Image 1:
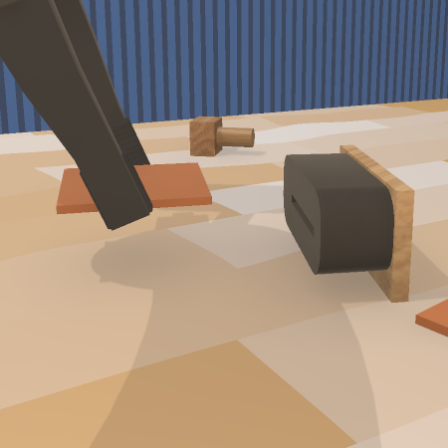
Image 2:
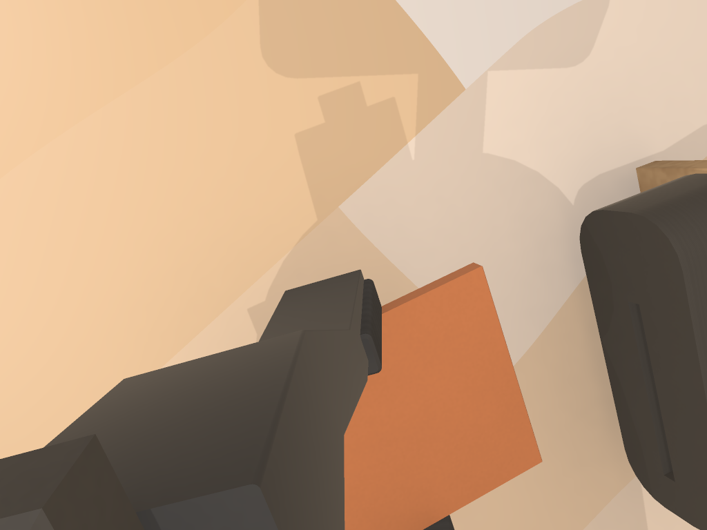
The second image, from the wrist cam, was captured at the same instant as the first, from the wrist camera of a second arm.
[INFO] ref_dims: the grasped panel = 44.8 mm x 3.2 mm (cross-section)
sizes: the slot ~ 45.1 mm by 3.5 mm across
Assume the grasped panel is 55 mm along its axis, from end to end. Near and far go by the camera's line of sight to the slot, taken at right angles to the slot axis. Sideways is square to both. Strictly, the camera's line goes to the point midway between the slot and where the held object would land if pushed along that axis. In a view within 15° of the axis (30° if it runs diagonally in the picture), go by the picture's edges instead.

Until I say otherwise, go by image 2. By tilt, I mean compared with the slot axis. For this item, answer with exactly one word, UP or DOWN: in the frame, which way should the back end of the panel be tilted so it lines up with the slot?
UP
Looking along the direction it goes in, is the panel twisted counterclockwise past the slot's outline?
No.
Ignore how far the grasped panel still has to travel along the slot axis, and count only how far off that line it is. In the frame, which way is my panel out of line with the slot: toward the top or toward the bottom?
top
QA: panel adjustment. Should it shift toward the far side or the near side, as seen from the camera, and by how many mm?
Far side, 19.4 mm
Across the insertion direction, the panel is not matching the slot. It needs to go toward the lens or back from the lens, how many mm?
Back from the lens, 19.4 mm.
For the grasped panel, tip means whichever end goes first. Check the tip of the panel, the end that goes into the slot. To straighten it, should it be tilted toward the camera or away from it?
Away from it
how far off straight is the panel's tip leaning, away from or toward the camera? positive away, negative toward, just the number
-2°
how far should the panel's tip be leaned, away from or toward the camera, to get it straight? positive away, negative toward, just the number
+2°
